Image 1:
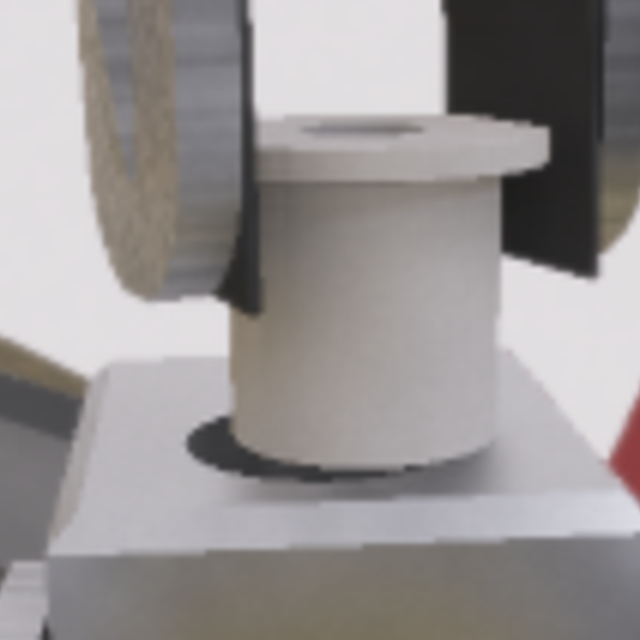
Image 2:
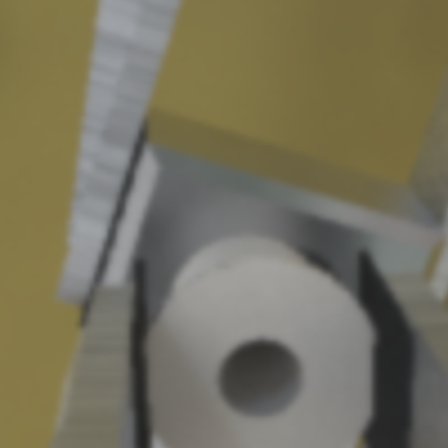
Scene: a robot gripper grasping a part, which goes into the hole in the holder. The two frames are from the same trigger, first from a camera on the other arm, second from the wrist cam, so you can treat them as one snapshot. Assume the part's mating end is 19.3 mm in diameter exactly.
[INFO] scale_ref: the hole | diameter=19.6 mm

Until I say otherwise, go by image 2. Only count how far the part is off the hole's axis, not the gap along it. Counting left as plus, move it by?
-2.8 mm
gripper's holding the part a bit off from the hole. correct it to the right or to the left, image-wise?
to the right
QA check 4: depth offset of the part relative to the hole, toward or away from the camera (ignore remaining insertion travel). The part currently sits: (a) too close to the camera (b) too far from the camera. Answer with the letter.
a
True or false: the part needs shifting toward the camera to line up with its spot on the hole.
False
